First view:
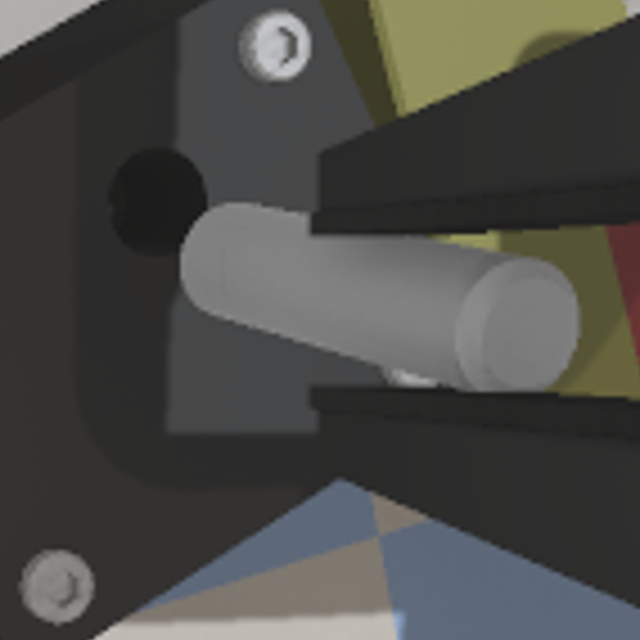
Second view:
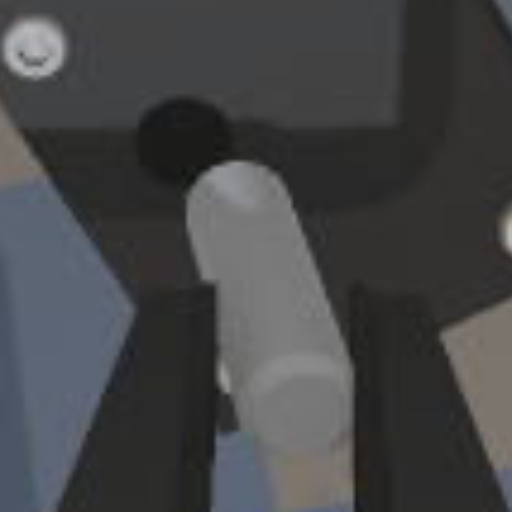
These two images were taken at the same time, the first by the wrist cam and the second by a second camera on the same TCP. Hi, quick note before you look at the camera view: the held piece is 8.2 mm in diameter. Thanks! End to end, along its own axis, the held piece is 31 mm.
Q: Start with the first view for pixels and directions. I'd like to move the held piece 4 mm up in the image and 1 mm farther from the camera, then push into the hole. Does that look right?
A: Not yet. Tilt the held piece's tail end 6° up in the image, pivoting on its leading end. Then make that move, and push it straight in.
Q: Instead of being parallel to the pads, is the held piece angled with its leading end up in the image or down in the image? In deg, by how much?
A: 9° up
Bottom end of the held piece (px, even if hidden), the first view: (224, 258)
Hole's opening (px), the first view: (158, 202)
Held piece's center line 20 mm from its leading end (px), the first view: (405, 302)
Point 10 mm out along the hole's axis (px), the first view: (231, 202)
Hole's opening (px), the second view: (184, 143)
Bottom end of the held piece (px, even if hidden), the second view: (235, 202)
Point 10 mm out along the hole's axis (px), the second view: (185, 196)
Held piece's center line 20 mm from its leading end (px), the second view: (276, 331)
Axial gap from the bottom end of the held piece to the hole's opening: 10 mm
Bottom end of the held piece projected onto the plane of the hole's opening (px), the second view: (232, 148)
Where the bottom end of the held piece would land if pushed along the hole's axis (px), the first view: (150, 254)
